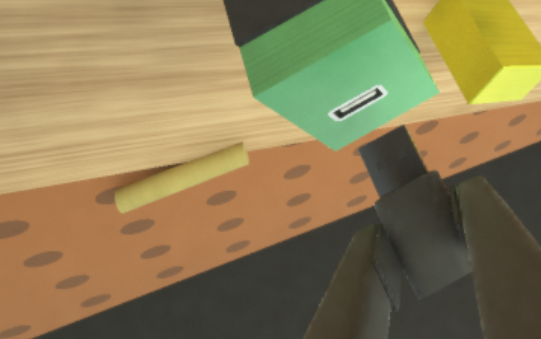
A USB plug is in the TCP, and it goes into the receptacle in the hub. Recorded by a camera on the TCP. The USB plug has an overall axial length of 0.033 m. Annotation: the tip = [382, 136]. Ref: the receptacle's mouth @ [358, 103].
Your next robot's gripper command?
Tilt the USB plug's back end 2° left and 15° towards the camera, pivoting on its tip. Move the USB plug 2 mm left. Then push it straight in.
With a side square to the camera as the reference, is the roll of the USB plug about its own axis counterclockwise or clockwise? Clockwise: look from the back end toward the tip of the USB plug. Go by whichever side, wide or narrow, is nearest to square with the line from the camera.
counterclockwise
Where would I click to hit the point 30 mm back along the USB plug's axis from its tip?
[442, 265]
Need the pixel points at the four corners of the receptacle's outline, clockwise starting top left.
[332, 112], [377, 87], [383, 94], [340, 119]
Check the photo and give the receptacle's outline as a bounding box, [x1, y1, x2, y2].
[332, 87, 383, 119]
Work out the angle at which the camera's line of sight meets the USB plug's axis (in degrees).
82°
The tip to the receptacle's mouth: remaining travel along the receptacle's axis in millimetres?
10 mm
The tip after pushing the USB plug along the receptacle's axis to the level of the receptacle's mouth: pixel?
[366, 100]
